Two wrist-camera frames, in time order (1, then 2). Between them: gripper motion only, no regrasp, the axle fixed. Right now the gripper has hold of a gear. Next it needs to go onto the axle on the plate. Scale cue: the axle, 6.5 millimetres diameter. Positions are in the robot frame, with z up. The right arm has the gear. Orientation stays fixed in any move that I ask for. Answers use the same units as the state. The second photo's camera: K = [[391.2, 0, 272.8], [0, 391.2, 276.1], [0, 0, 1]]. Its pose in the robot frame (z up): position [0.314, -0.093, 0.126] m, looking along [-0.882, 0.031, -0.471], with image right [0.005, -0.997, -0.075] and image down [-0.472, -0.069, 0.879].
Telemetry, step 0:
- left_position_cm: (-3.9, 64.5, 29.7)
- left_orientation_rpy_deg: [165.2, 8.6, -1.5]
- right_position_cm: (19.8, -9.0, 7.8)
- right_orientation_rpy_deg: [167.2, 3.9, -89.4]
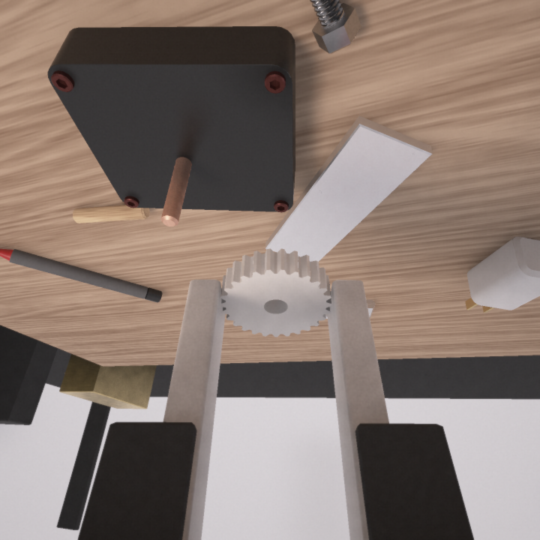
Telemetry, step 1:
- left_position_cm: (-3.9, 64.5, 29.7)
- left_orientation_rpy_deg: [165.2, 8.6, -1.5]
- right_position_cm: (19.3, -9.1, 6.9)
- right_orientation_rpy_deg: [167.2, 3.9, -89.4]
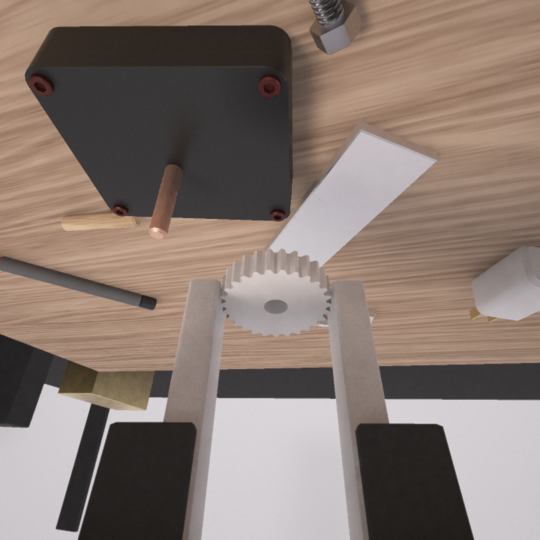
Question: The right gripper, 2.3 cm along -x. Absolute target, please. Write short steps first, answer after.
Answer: Now at (19.3, -9.1, 6.9)
Move by (-2.3, 0.0, 0.0)
x: 19.3 - 2.3 = 17.0
y: -9.1 + 0.0 = -9.1
z: 6.9 + 0.0 = 6.9
Answer: (17.0, -9.1, 6.9)
